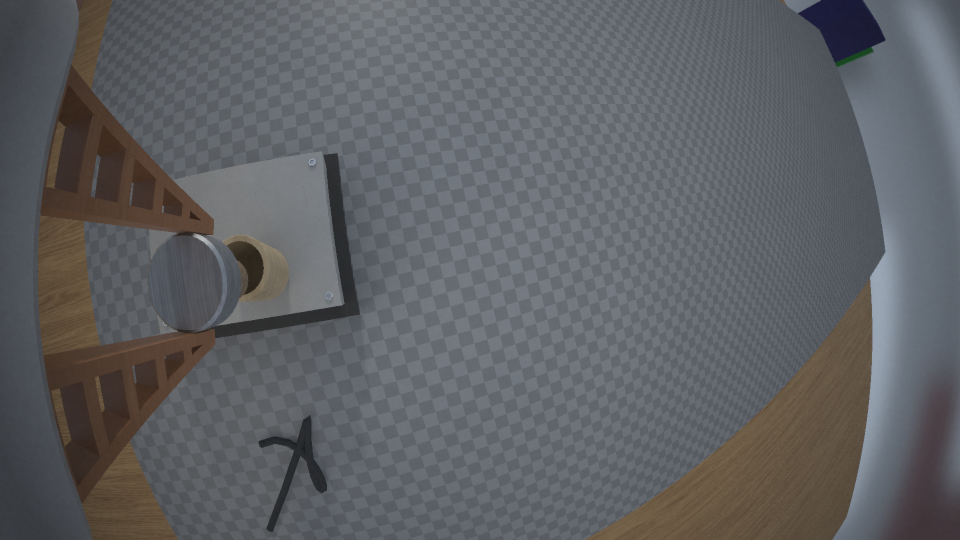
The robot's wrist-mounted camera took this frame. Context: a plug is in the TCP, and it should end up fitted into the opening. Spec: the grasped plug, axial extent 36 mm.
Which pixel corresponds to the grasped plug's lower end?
x=229, y=279

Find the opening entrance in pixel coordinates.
x=239, y=268

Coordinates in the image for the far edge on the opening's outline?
x=215, y=264

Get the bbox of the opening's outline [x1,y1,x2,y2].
[215, 241, 263, 295]

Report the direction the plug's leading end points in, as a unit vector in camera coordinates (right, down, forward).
[-0.26, 0.03, 0.97]

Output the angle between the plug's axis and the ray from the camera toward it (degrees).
22.9°

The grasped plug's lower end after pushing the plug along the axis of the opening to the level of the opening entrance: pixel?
x=235, y=280

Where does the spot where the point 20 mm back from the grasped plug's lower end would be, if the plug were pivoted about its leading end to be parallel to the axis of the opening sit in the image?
x=209, y=277

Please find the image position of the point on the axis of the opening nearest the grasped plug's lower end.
x=233, y=266

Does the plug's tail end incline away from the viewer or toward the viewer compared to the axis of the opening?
away

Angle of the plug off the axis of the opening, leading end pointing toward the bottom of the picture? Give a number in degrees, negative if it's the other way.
-3.6

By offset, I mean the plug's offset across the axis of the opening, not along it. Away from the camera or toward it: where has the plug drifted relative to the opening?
Away from it

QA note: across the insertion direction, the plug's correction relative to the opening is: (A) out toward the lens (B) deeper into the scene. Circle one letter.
A
